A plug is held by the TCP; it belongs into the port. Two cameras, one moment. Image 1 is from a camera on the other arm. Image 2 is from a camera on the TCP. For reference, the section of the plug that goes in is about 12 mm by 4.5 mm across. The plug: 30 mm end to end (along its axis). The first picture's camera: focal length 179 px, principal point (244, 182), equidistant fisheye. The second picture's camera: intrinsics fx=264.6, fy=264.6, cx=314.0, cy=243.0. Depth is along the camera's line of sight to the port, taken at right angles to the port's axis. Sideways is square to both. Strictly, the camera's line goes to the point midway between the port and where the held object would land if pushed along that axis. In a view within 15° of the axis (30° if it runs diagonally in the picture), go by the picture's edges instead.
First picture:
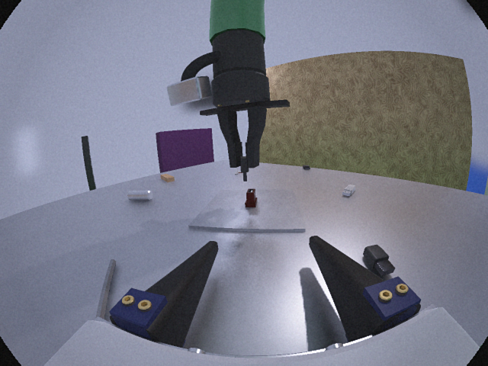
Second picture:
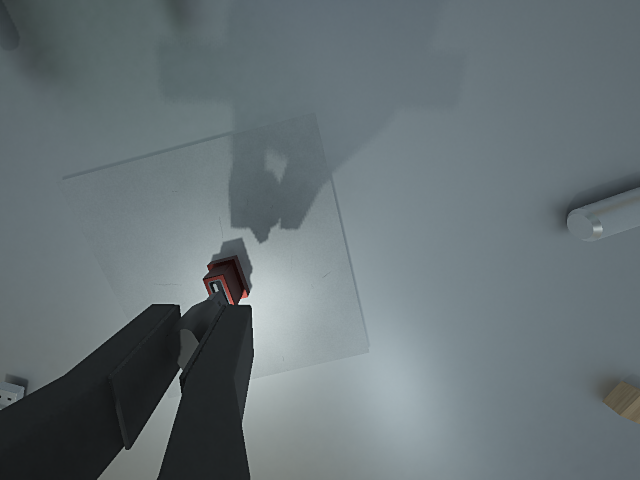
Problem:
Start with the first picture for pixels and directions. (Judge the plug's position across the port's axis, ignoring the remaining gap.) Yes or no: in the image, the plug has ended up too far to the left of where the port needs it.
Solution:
Yes
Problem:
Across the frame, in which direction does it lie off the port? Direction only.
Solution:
left
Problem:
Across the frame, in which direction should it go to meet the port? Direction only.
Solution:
right
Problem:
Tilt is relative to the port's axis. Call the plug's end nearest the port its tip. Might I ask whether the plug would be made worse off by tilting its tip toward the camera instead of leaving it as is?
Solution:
No
